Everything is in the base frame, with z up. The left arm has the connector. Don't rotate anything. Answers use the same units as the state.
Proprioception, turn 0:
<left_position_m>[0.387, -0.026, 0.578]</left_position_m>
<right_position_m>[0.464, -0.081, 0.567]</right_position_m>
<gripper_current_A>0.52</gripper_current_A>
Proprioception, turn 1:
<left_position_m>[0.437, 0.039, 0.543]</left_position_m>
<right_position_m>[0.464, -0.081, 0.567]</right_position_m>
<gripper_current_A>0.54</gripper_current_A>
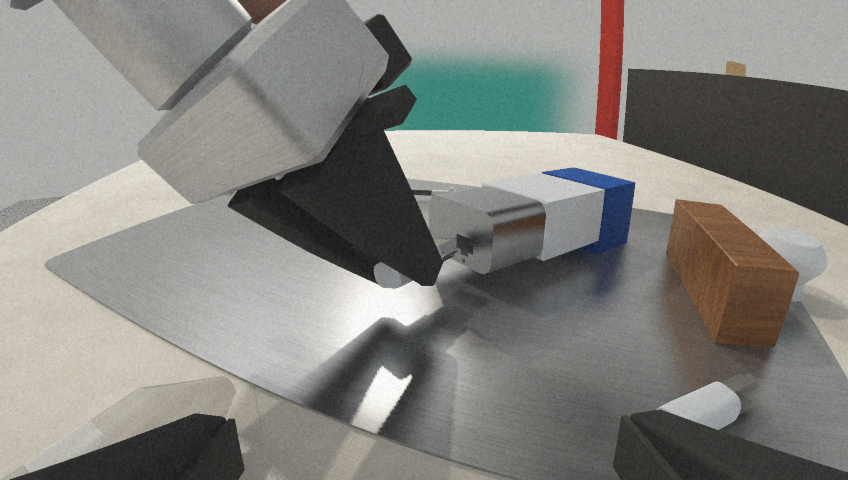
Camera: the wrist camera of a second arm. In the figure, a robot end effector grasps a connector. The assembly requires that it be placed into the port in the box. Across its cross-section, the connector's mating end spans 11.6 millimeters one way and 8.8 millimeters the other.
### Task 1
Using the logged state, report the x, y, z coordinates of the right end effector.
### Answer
[0.464, -0.081, 0.567]
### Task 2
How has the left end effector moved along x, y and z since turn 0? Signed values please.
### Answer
[0.050, 0.065, -0.035]
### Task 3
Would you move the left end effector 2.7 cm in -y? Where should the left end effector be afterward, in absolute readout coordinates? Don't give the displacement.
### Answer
[0.437, 0.012, 0.543]
